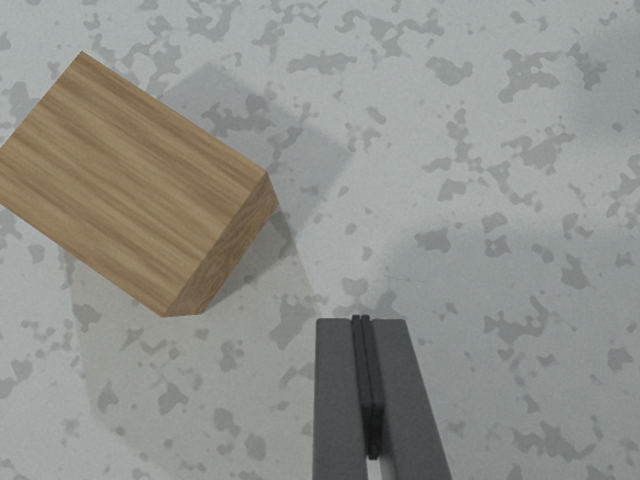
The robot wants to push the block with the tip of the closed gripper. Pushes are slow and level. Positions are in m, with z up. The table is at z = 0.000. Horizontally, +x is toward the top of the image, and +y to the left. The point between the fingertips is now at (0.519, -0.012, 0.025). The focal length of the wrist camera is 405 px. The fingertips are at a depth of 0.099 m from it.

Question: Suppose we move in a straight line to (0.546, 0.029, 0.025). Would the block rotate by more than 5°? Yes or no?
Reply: No

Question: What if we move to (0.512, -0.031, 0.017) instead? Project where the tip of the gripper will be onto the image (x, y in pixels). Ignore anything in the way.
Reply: (428, 362)

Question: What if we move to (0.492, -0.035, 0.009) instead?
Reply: (440, 434)

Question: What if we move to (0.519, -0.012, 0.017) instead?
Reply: (355, 336)

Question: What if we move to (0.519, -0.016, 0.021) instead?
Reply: (375, 337)
